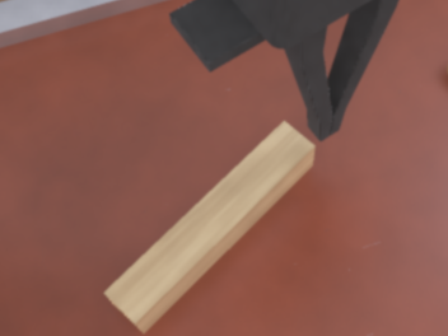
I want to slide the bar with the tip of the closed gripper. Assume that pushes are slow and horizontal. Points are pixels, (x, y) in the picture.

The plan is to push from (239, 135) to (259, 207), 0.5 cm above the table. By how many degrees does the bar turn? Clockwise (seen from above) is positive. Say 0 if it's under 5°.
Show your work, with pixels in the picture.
In the picture, it goes mostly down.
The center of mass is at (216, 224). Projected to the push's height, it's at (217, 228).
The push's line passes right of the center of mass.
Pushing down, right of the center of mass, turns it clockwise.
Answer: 21
